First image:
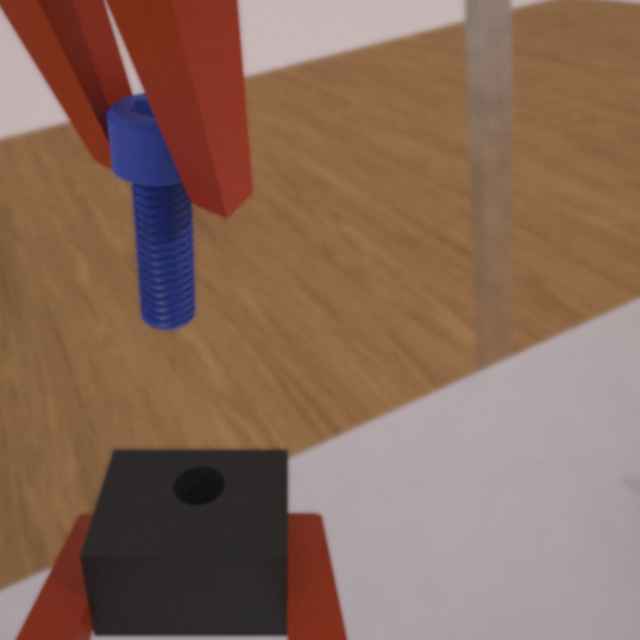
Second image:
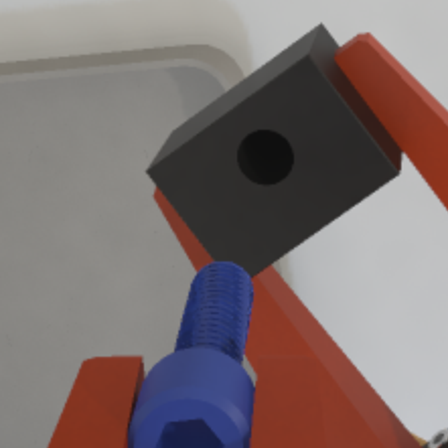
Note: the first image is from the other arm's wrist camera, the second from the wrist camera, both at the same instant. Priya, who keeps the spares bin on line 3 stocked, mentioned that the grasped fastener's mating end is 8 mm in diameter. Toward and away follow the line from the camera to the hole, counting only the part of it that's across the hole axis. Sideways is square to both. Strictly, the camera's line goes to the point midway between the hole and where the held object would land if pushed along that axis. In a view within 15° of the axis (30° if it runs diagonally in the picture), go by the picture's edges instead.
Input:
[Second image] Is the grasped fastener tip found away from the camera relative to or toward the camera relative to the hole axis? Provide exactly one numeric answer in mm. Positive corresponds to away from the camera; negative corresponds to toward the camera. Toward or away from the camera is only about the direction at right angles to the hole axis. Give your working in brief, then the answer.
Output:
The second image: leading end at x=222, y=289, hole at x=265, y=157
The first image: leading end at x=168, y=314, hole at x=199, y=485
Let g be the gap along the axis, d the offset away from the second image's camera, and s the offset to the right in the second image
s ≈ 1.5 mm
In the second image it looks 16.5 mm out along the axis: 0.37 g + 0.93 d - 0.01 s = 16.5
In the first image it looks 23.9 mm out along the axis: 0.71 g - 0.25 d - 0.66 s = 23.9
Solving: g = 36.2 mm, d = 3.3 mm
Final answer: 3.3
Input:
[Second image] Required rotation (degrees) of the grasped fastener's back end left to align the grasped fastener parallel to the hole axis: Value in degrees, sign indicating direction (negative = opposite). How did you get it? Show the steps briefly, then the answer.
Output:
Leading end at x=222, y=289
30 mm back along its center line: x=191, y=437
If it were straight, that would be at x=167, y=427
The difference has a component of 26.0 px right
At about 10.03 px/mm, that's 26.0 / 10.03 = 2.6 mm
Its back end leans asin(2.6 / 30) = 5° that way, so its leading end points left
Final answer: 5
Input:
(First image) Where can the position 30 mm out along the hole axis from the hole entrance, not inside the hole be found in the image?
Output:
x=188, y=338
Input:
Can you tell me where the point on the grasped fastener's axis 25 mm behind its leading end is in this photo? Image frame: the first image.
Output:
x=160, y=157
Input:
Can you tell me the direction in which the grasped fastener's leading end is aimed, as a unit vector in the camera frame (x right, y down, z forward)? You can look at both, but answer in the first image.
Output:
[-0.04, 0.87, 0.49]
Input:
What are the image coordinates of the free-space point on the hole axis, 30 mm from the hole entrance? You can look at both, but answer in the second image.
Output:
x=230, y=240
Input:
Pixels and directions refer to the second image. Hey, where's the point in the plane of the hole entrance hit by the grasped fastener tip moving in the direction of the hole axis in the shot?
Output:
x=266, y=180
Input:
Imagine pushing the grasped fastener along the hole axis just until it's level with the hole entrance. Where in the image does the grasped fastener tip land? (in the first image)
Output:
x=184, y=498
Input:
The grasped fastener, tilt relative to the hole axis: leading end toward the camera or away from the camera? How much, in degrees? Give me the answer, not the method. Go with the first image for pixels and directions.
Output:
Away, 5°
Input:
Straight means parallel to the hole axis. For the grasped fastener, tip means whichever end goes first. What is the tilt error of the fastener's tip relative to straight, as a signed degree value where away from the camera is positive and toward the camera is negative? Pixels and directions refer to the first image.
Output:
+5°
